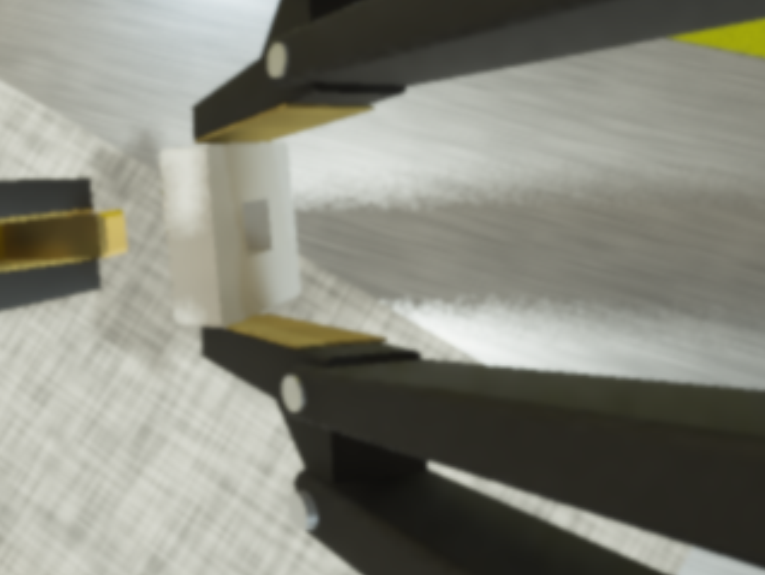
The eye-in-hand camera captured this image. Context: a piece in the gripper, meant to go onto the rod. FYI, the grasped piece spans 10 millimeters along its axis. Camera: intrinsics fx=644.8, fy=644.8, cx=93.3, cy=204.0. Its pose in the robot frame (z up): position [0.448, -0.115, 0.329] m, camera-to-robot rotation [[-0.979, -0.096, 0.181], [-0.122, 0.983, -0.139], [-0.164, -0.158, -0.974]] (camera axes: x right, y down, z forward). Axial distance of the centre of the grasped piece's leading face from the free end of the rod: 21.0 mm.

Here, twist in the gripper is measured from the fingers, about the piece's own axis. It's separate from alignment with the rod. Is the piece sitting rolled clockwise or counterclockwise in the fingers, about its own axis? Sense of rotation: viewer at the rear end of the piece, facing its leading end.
Counterclockwise
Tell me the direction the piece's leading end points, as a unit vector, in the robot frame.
[0.84, 0.04, -0.54]
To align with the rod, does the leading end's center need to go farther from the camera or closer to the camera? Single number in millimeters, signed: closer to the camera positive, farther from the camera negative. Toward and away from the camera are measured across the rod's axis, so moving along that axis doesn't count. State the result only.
3
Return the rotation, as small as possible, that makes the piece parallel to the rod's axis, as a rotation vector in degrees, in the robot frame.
[1, -6, 2]
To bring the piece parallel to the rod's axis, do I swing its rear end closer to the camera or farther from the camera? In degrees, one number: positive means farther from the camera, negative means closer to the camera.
6.4
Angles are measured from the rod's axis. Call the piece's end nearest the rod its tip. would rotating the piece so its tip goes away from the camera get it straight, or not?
no
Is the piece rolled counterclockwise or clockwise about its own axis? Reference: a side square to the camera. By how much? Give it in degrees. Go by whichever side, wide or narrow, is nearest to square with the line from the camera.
5.9° counterclockwise
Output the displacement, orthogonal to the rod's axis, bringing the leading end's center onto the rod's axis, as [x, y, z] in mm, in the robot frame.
[1.1, 0.5, 2.3]
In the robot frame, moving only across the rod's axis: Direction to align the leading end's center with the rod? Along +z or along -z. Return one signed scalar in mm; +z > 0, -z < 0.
2
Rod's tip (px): (116, 232)
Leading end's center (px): (212, 228)
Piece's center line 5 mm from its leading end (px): (235, 227)
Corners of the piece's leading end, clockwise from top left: (157, 150), (244, 146), (257, 292), (174, 325)
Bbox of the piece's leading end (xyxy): [157, 146, 257, 325]
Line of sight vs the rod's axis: 56.3°
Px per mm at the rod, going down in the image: 4.7
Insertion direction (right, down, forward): [-0.81, 0.06, 0.58]
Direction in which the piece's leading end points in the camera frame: [-0.74, 0.05, 0.67]
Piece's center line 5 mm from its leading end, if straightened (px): (236, 227)
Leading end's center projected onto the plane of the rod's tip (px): (123, 232)
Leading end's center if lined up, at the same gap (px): (206, 228)
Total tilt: 6.5°
